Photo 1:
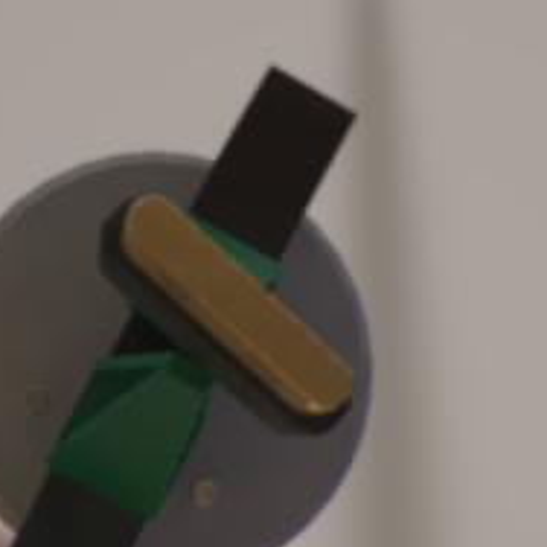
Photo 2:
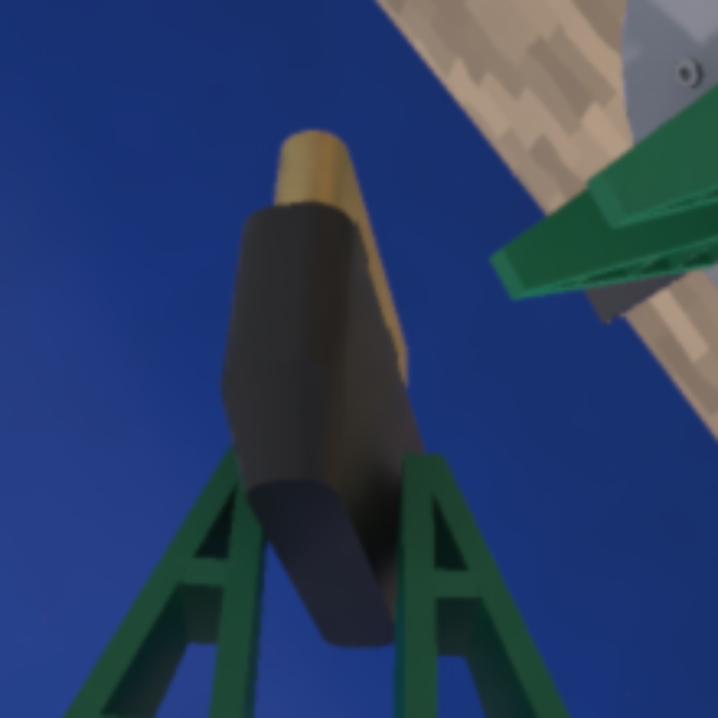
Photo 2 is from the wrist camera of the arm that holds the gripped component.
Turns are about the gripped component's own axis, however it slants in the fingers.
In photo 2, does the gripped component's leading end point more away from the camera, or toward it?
Away
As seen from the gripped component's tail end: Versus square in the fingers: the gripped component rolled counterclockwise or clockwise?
Counterclockwise
